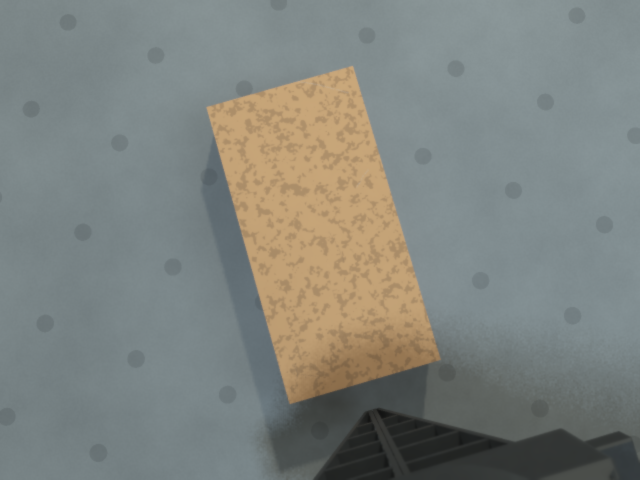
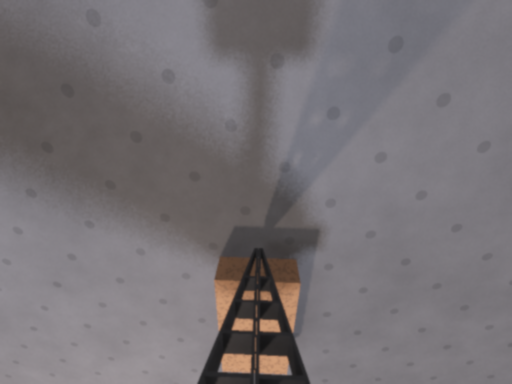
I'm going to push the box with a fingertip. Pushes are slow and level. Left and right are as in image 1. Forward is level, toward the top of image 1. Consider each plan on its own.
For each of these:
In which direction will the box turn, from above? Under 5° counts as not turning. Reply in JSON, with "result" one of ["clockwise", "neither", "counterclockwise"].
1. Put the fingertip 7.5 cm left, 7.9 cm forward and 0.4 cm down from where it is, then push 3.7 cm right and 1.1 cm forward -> {"result": "clockwise"}
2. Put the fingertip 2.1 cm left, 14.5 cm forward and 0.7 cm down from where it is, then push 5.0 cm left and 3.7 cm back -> {"result": "counterclockwise"}
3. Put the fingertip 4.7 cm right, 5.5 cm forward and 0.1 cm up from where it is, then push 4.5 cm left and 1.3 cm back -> {"result": "clockwise"}
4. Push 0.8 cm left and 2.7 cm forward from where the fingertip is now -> {"result": "neither"}
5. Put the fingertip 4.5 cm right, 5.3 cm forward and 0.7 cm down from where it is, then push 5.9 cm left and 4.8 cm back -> {"result": "clockwise"}
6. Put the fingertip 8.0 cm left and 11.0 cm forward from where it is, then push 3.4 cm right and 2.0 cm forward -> {"result": "clockwise"}
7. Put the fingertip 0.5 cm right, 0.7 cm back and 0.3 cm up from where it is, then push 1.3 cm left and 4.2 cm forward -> {"result": "neither"}
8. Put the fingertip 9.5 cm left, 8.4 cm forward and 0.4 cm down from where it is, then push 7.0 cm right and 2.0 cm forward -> {"result": "clockwise"}
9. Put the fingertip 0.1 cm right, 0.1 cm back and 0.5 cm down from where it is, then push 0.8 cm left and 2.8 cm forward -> {"result": "neither"}
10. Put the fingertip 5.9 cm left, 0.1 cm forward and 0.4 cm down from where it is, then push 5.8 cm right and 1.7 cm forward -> {"result": "counterclockwise"}
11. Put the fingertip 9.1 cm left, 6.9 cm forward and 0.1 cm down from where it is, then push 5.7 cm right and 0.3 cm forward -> {"result": "neither"}
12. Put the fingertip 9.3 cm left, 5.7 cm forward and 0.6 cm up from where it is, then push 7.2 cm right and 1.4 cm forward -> {"result": "neither"}
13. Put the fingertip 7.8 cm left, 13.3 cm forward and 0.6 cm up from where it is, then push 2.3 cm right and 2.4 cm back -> {"result": "neither"}
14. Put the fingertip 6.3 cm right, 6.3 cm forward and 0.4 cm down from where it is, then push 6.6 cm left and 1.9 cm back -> {"result": "clockwise"}
